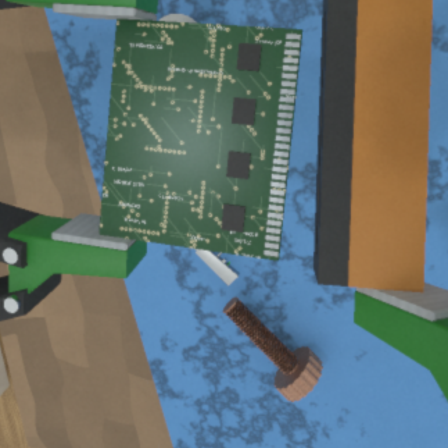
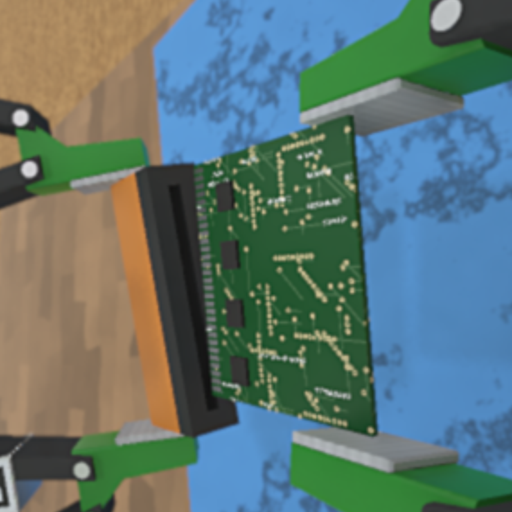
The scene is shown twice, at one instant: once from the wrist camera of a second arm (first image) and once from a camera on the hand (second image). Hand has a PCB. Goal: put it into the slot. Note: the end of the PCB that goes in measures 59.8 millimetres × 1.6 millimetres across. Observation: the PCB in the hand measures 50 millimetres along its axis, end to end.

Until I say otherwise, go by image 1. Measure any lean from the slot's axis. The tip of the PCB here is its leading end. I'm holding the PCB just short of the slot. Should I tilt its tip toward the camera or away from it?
Away from the camera.
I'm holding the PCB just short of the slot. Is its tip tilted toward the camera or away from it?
Toward the camera.
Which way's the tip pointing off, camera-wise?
Toward the camera.
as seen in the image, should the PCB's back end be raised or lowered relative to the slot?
it should be lowered.
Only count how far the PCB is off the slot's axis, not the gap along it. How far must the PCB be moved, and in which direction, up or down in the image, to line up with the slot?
4.0 mm up
